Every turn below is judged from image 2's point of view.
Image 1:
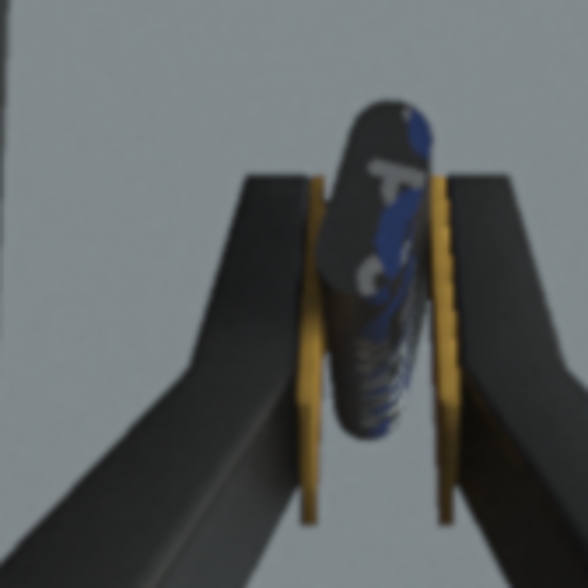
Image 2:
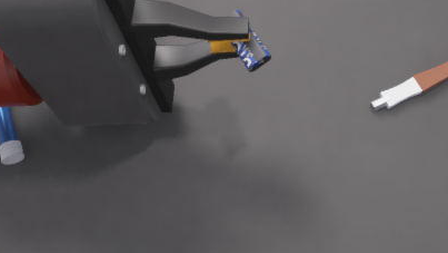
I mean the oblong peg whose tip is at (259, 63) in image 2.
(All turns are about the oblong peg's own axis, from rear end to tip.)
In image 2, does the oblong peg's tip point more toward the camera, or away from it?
Toward
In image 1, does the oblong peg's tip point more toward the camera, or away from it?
Away
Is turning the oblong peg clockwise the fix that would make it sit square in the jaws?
Yes
